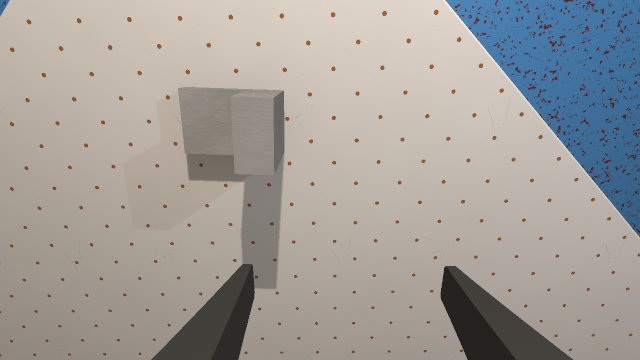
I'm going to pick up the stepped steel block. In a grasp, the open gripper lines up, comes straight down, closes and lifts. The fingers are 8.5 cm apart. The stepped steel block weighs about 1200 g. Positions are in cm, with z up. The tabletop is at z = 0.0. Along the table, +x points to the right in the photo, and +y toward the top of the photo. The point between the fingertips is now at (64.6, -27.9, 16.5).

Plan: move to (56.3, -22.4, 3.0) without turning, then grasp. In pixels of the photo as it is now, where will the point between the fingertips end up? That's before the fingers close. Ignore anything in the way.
(232, 114)

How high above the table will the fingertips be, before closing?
3.0 cm

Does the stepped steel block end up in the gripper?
Yes.

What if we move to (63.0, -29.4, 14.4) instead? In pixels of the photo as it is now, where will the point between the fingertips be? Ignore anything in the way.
(313, 279)

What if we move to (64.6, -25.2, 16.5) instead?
(349, 225)

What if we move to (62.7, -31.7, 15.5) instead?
(307, 330)
